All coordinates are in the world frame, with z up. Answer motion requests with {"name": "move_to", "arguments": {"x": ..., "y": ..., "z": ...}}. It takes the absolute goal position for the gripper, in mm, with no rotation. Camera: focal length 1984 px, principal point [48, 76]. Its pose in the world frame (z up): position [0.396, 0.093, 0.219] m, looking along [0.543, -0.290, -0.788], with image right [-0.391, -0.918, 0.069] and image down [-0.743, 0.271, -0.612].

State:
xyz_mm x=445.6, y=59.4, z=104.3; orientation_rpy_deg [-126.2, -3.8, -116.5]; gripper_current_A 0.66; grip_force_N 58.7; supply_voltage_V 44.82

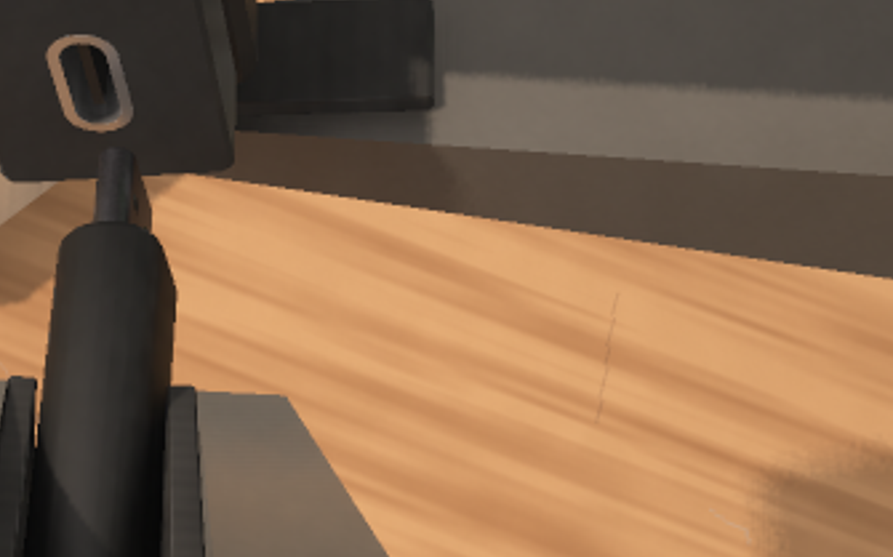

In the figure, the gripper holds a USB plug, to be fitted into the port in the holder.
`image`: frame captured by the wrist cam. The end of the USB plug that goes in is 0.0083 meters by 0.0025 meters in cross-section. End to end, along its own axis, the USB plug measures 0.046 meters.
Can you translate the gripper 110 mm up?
{"name": "move_to", "arguments": {"x": 445.6, "y": 59.4, "z": 214.3}}
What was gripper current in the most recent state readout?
0.66 A
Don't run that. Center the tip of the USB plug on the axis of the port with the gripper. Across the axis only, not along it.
{"name": "move_to", "arguments": {"x": 447.0, "y": 62.2, "z": 110.0}}
